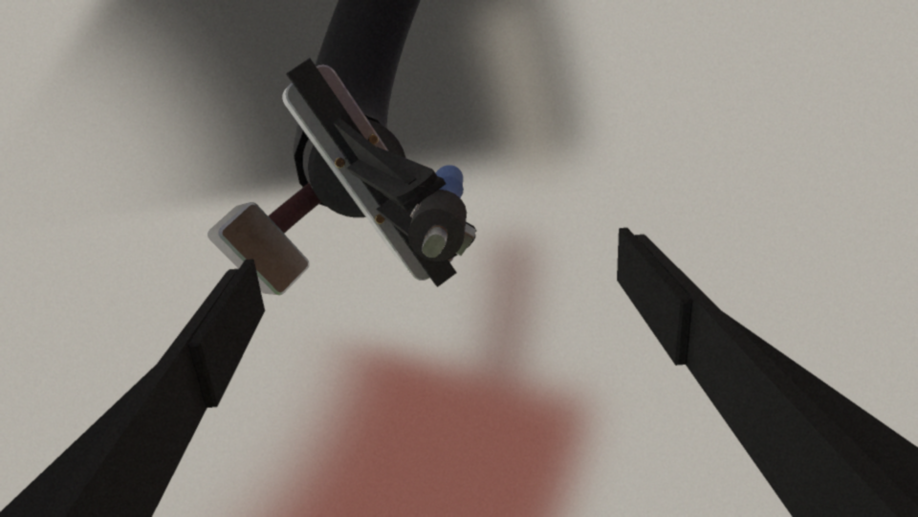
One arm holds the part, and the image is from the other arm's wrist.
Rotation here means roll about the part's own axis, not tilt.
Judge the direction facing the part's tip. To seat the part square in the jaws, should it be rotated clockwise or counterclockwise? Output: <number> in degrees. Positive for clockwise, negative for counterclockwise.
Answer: 26

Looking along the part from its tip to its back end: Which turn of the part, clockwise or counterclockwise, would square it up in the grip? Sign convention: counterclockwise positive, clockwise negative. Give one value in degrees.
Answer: -26

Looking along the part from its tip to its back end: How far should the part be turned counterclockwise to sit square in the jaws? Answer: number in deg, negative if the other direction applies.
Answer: -26

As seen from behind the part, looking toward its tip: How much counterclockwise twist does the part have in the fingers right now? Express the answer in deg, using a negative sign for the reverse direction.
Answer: -26
